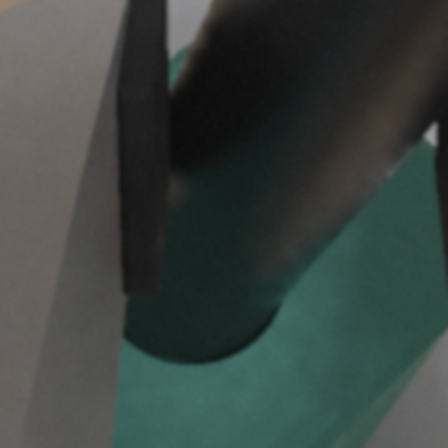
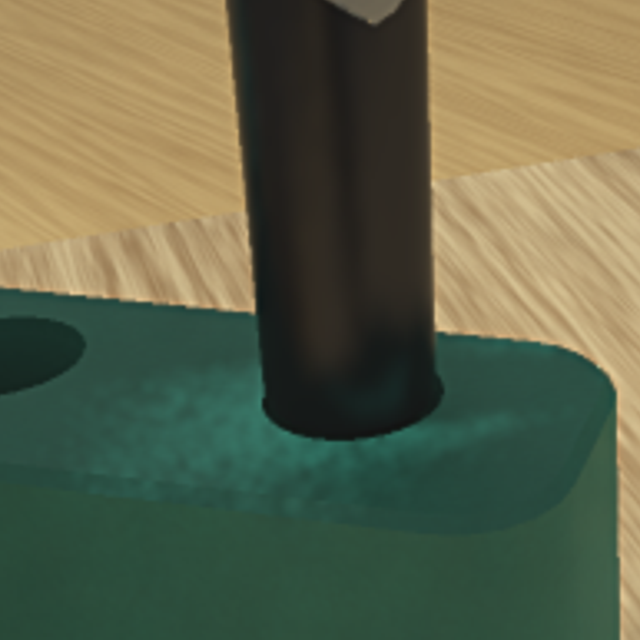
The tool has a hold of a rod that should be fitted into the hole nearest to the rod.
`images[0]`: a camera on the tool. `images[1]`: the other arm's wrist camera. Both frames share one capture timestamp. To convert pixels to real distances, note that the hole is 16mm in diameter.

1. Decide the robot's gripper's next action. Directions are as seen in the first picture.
Tilt the rod's rear end 6° to the left, pivoting on its bottom. Then push it straight in.
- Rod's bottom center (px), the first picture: (188, 268)
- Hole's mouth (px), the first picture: (191, 270)
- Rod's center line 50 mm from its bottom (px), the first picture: (314, 74)
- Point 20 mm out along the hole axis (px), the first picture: (203, 205)
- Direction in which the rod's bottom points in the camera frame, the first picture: [-0.17, 0.28, 0.94]
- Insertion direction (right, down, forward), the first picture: [-0.06, 0.29, 0.96]
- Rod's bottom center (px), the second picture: (350, 384)
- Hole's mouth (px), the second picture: (353, 394)
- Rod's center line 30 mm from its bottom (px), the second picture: (331, 67)
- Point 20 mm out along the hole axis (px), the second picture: (330, 184)
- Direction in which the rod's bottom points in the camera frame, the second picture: [-0.07, 0.80, 0.60]
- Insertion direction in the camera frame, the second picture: [-0.01, 0.85, 0.52]
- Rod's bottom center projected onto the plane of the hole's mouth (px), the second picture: (351, 393)
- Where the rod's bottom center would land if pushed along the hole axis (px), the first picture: (188, 270)
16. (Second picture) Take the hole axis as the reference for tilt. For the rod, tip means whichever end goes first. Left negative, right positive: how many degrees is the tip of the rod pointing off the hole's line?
-2°
